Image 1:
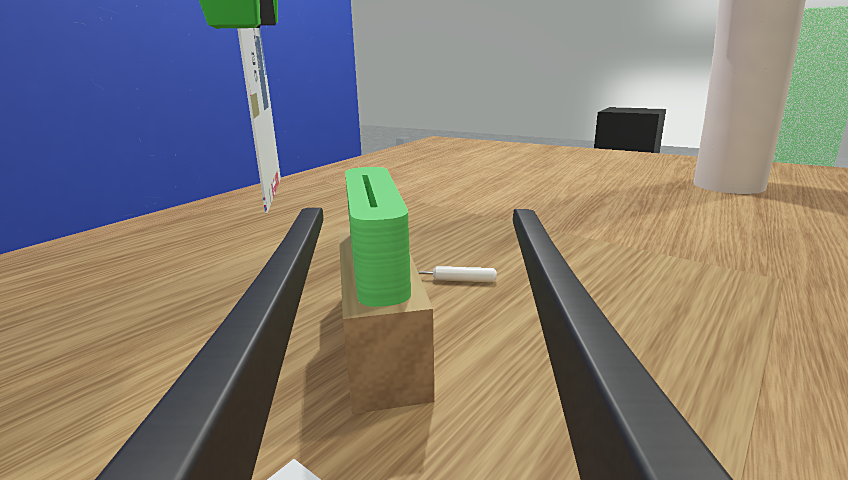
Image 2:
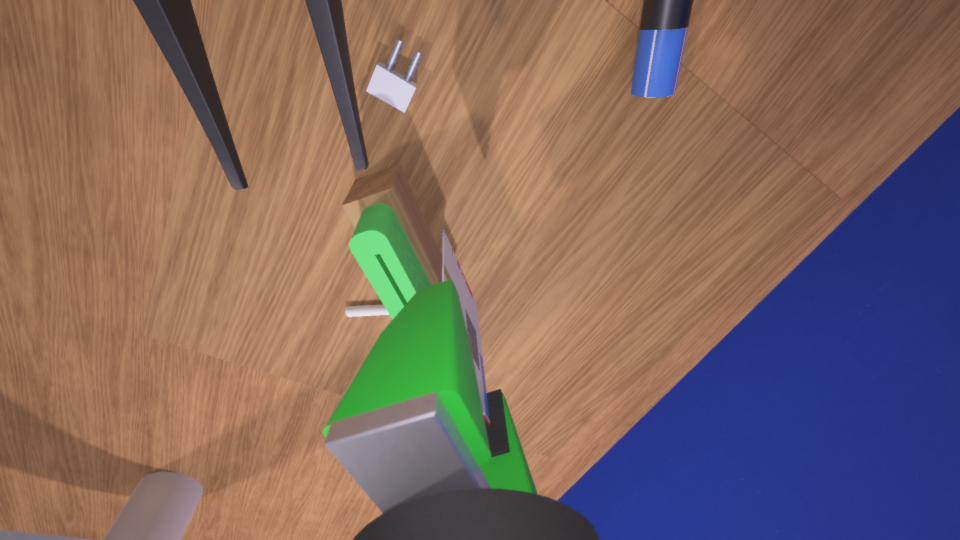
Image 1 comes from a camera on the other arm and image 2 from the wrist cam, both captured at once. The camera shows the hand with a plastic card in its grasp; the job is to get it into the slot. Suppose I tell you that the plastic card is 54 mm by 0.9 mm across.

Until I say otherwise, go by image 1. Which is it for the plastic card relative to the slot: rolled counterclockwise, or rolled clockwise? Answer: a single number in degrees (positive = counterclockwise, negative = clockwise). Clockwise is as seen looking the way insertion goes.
0
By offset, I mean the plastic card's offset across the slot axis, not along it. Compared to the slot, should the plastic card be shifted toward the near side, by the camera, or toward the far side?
Toward the far side, 1.4 mm.
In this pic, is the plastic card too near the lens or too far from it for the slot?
Too near
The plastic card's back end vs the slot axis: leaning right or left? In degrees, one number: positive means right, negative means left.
0
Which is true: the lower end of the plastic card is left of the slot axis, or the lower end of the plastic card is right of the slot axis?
left
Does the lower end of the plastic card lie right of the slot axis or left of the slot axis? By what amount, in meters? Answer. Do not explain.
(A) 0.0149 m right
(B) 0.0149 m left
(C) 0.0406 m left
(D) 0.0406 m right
C
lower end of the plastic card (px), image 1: [273, 194]
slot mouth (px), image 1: [368, 189]
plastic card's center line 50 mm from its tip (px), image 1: [256, 69]
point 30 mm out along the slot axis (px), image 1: [364, 120]
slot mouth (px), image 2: [398, 292]
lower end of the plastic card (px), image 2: [460, 268]
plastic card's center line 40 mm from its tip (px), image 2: [463, 312]
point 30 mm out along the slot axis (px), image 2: [393, 325]
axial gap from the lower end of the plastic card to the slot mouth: 0.0015 m
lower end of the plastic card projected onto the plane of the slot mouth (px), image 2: [460, 267]
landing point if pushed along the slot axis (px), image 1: [274, 197]
